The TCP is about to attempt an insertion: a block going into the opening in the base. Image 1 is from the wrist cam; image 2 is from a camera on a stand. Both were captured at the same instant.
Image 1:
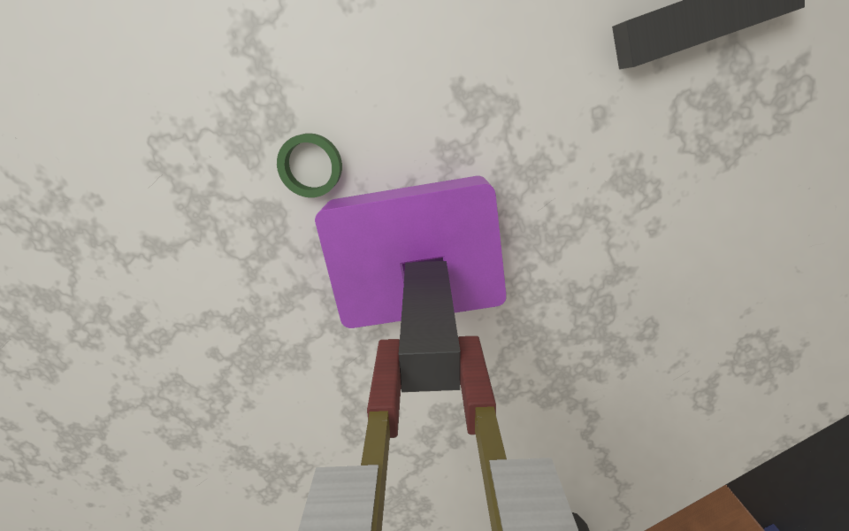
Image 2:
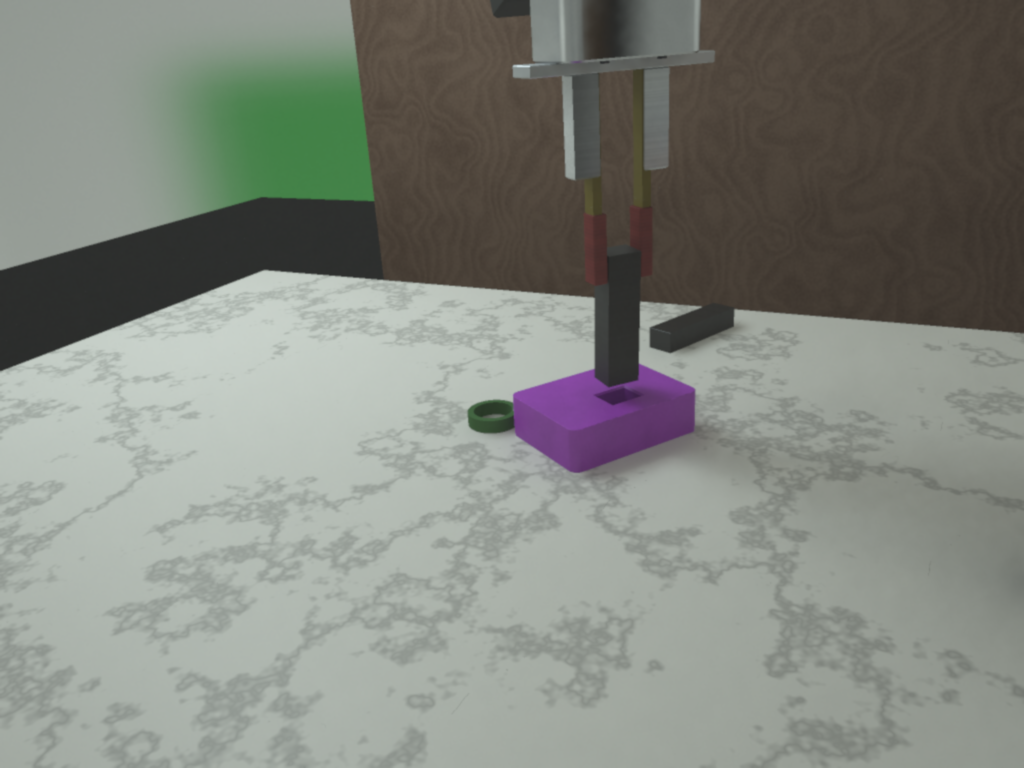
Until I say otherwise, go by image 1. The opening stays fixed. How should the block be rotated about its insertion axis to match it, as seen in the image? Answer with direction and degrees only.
counterclockwise 7 degrees
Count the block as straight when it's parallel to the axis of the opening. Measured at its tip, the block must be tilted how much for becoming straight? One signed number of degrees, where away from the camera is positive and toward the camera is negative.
+3°
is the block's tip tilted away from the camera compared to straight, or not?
no
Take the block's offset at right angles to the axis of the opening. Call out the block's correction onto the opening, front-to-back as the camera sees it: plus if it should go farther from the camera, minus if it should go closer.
+3.8 mm
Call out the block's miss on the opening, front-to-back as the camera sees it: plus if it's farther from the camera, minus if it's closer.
-3.8 mm
